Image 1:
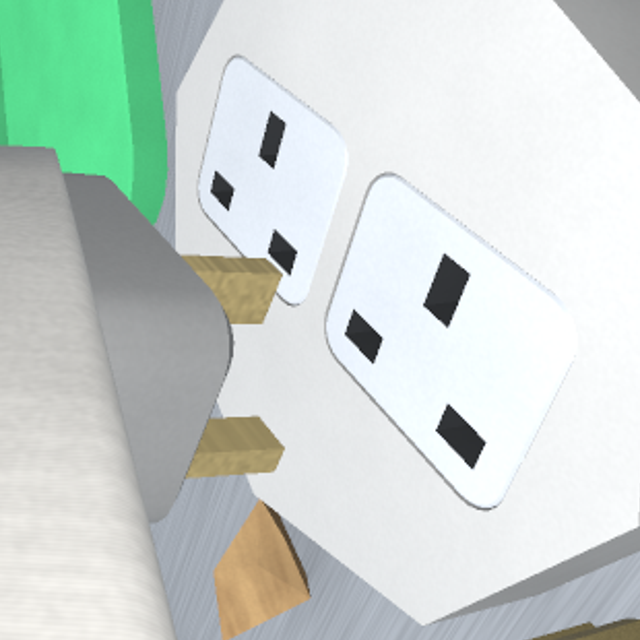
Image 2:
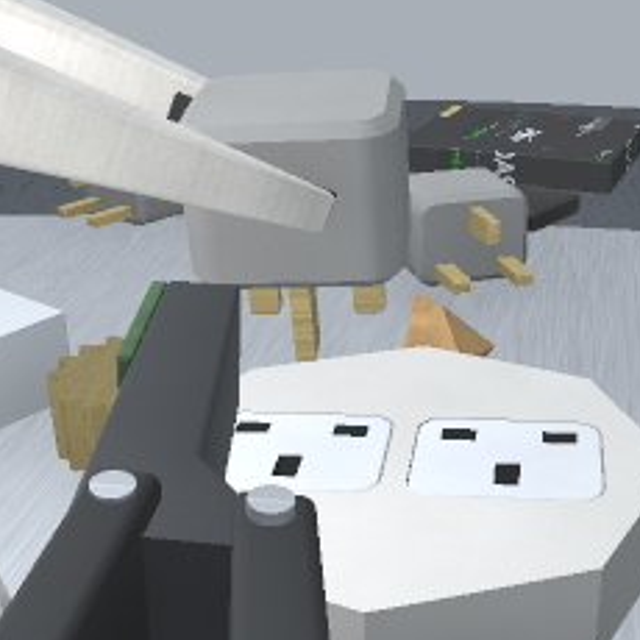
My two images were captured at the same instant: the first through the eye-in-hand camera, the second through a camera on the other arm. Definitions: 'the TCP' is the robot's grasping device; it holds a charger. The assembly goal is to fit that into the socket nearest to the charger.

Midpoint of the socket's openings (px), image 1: [429, 332]
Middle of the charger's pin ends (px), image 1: [249, 336]
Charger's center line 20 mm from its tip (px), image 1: [125, 336]
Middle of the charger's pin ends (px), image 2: [313, 333]
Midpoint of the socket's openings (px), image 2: [293, 448]
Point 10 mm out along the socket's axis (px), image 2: [291, 407]
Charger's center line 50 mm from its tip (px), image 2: [291, 104]
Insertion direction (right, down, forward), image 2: [0.02, 0.88, 0.48]
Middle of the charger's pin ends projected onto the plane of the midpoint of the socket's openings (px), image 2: [319, 447]
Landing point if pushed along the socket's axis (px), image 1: [402, 315]
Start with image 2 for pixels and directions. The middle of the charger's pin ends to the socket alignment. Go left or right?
Left
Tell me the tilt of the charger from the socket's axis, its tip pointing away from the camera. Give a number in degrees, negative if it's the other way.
8.7
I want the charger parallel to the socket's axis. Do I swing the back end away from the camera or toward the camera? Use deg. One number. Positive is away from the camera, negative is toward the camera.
8.7
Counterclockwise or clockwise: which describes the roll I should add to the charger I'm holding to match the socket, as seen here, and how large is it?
Clockwise, 2.6°.
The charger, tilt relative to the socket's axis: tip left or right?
Right
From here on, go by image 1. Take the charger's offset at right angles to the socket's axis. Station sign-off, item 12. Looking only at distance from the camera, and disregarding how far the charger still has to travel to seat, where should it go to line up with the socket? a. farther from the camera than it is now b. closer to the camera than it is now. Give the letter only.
b
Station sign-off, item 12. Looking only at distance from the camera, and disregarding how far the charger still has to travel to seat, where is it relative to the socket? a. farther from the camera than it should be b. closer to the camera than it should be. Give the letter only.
a
